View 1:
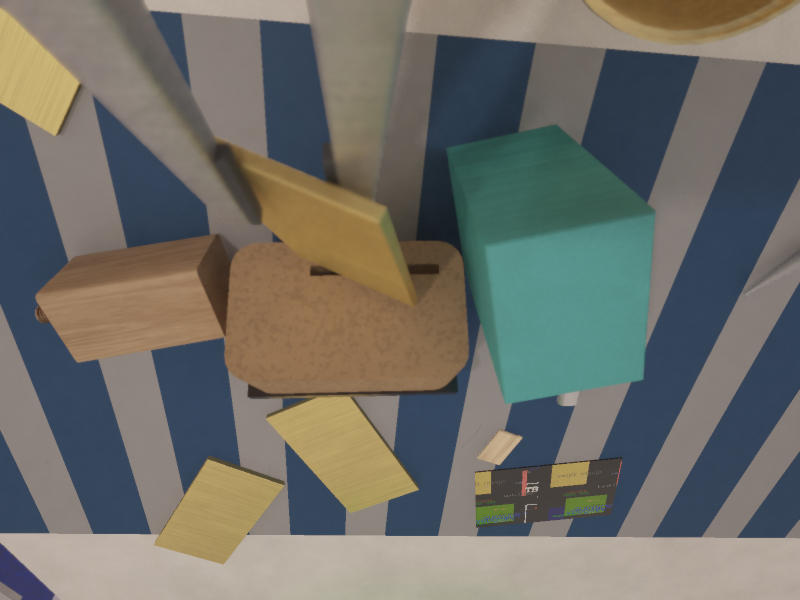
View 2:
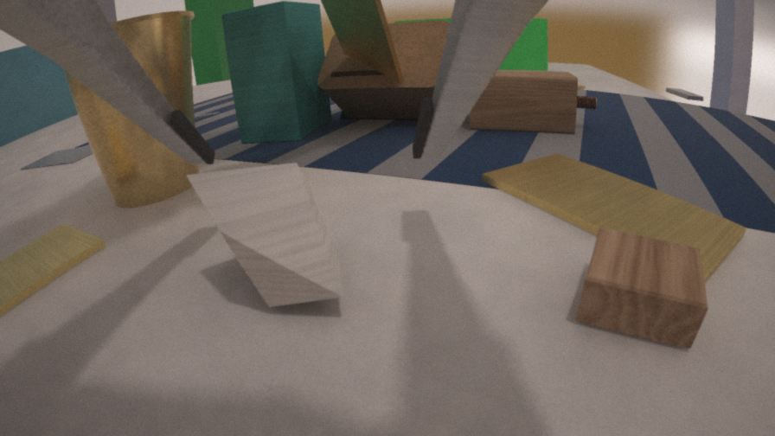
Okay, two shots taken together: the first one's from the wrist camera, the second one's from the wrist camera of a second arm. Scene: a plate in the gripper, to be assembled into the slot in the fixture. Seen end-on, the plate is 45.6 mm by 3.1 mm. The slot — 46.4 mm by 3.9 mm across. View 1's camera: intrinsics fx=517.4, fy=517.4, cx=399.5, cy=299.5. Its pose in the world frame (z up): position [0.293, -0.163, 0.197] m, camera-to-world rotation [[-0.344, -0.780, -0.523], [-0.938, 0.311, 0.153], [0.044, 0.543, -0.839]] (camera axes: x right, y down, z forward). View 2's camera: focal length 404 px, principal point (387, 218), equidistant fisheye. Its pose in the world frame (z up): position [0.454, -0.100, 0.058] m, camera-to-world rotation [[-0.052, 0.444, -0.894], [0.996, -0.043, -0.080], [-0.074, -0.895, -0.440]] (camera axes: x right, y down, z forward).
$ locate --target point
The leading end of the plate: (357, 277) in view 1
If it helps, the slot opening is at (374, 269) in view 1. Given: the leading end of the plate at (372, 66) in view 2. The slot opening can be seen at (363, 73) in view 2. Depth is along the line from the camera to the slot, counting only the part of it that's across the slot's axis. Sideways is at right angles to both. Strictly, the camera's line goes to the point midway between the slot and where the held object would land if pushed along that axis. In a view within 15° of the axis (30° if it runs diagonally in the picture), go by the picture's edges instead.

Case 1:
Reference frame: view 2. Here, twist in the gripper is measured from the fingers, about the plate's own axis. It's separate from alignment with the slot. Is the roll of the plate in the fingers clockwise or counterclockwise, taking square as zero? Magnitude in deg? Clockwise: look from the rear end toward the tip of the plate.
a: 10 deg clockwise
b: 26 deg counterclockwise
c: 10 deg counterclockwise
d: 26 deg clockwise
d
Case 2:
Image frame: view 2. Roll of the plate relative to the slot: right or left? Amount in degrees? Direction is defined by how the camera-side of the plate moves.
left, 27 deg
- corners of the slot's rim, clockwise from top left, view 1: (310, 265), (438, 263), (439, 274), (310, 275)
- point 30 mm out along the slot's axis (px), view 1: (373, 236)
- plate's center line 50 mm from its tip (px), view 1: (323, 235)
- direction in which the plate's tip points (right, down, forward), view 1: [0.09, 0.18, 0.98]
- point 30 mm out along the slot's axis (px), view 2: (341, 43)
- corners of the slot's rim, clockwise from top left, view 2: (331, 72), (399, 69), (398, 74), (330, 77)
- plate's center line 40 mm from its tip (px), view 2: (354, 18)
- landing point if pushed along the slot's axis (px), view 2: (374, 67)
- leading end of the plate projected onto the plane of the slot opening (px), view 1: (357, 279)
